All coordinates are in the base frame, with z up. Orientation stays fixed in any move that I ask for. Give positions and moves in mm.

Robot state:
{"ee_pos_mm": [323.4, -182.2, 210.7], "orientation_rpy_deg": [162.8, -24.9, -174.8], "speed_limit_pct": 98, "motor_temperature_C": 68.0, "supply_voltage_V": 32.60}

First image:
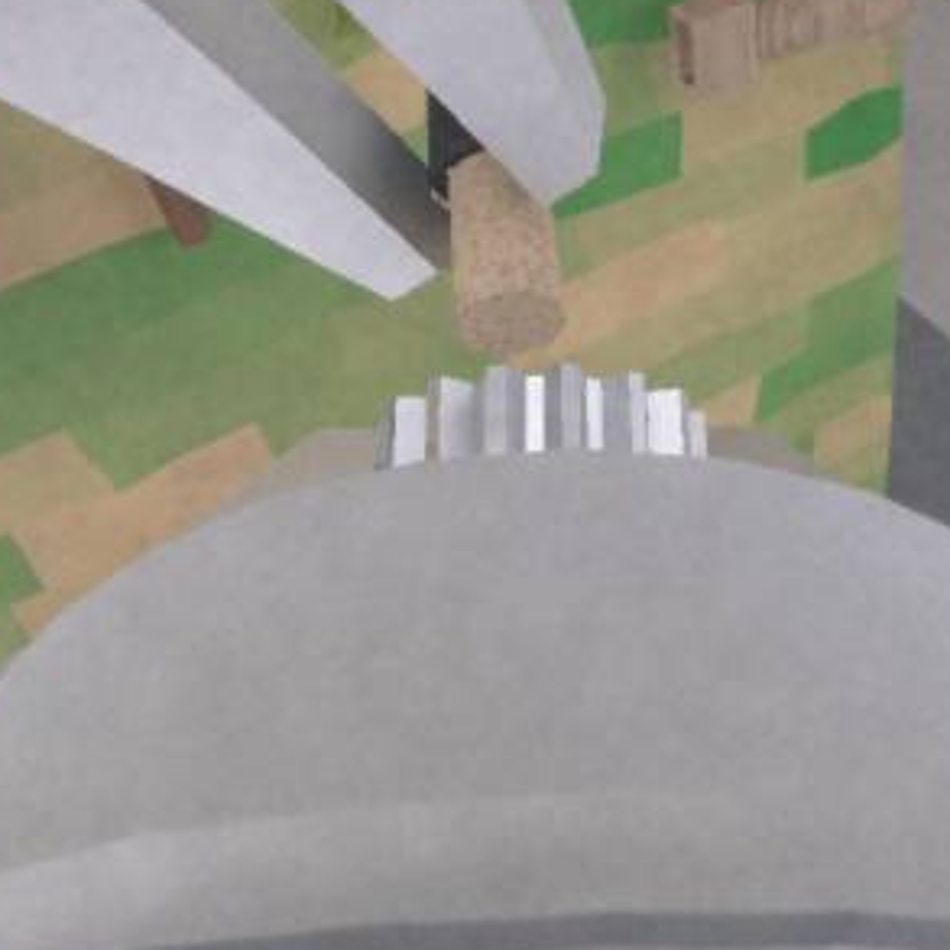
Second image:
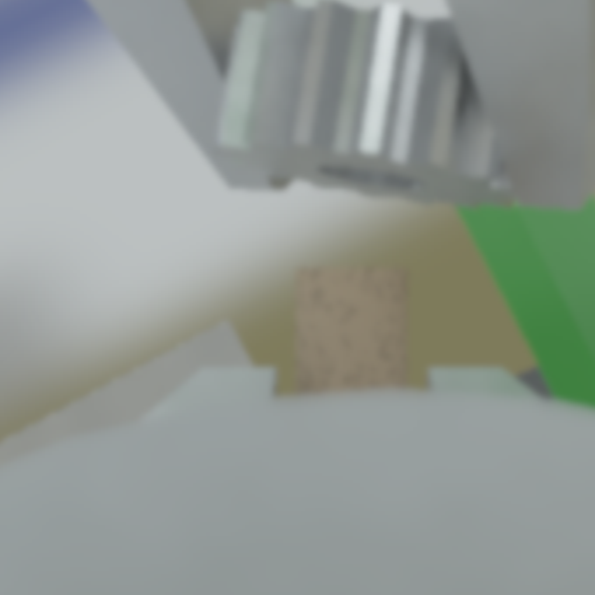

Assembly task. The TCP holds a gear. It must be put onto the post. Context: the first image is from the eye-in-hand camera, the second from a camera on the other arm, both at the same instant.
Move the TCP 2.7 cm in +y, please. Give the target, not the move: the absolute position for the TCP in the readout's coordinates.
[323.4, -155.2, 210.7]

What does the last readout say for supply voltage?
32.60 V
